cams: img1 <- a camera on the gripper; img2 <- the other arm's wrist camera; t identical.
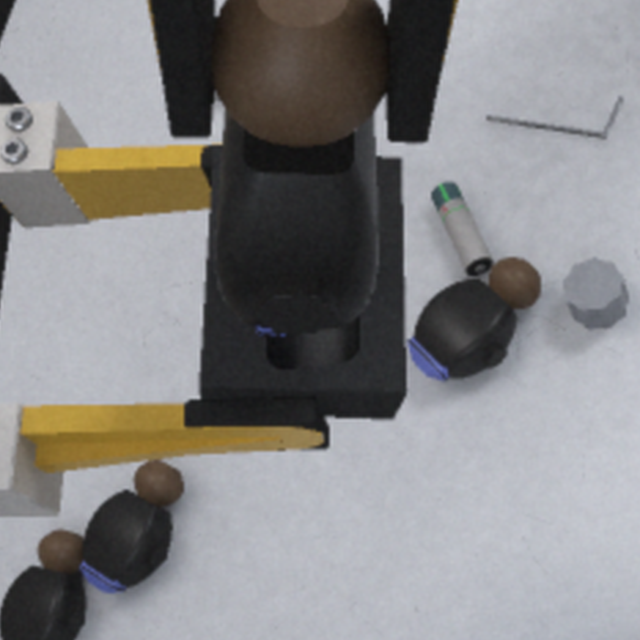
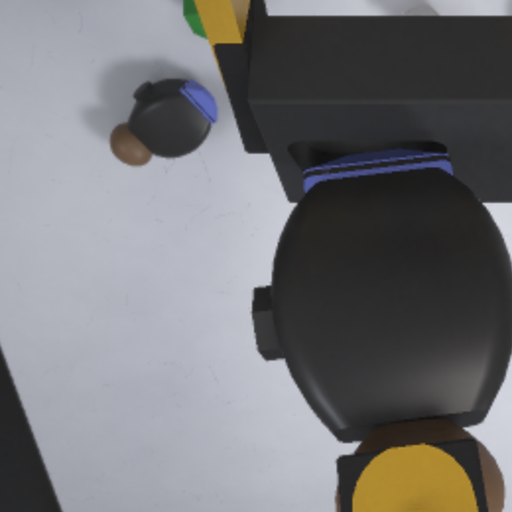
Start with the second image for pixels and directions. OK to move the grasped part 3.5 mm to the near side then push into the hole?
No. That move goes the wrong way. Tilt the grasped part's tail end 7 degrees left and 4 degrees to the far side, pivoting on its tip. Shift the grasped part 3.5 mm to the far side. Then push it straight in.
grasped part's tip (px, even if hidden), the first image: (296, 291)
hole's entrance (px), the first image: (313, 300)
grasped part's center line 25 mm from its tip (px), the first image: (297, 208)
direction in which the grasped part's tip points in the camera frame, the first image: [-0.02, 0.47, 0.88]
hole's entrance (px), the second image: (369, 164)
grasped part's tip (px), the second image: (375, 160)
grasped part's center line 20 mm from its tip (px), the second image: (389, 262)
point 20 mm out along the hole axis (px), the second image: (367, 267)
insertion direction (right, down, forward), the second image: [0.00, -0.96, 0.28]
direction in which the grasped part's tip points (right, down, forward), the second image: [-0.13, -0.93, 0.33]
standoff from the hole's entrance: 0.9 mm
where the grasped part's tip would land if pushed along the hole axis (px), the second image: (375, 155)
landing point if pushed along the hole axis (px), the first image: (295, 293)
